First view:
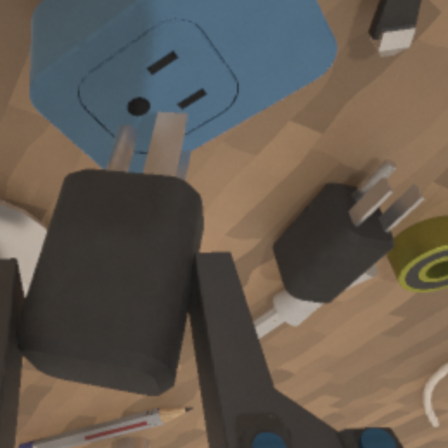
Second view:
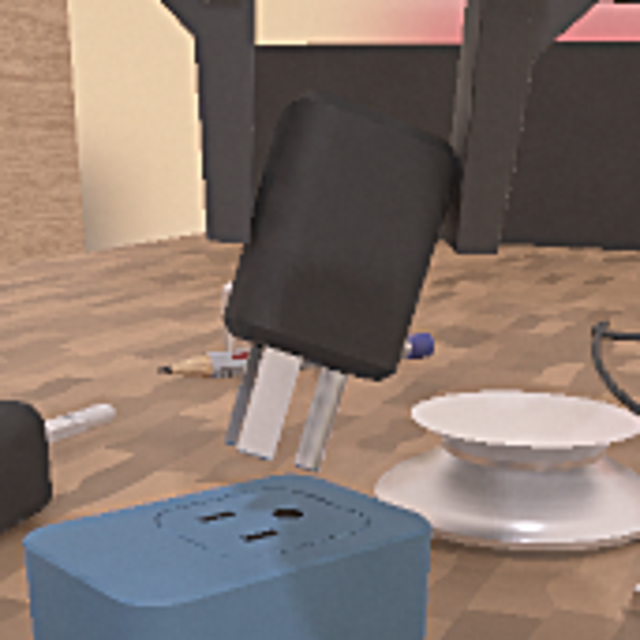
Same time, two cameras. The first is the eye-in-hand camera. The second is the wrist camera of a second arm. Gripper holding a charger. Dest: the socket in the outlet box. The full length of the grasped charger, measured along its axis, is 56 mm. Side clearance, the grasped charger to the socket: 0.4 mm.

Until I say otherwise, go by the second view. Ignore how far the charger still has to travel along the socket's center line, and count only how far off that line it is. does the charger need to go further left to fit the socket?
yes
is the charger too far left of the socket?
no
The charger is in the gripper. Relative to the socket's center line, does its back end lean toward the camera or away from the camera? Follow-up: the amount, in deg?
away, 12°
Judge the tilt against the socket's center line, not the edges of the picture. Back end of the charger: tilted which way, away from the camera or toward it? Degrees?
Away from the camera, 12°
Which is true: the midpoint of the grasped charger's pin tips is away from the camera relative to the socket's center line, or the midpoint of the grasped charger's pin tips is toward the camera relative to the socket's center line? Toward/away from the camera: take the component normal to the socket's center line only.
away
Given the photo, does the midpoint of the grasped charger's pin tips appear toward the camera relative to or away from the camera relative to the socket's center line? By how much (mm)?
away, 2.5 mm
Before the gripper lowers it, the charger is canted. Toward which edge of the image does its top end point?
Right
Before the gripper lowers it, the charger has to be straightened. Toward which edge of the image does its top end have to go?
Left
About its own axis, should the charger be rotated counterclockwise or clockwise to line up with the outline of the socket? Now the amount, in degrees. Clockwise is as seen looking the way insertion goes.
counterclockwise, 28°
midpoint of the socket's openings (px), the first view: [159, 93]
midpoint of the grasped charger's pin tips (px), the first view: [153, 131]
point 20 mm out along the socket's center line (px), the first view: [170, 152]
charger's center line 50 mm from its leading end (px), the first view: [100, 341]
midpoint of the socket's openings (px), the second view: [261, 520]
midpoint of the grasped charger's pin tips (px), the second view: [274, 460]
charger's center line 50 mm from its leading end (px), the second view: [361, 166]
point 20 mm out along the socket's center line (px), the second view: [260, 406]
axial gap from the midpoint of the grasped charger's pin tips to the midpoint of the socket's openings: 10.1 mm
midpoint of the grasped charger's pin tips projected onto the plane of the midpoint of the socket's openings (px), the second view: [274, 515]
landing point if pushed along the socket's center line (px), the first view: [148, 102]
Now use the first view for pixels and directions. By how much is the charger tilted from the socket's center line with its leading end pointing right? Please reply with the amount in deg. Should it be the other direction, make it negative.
19
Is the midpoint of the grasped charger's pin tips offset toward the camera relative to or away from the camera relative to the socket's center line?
away
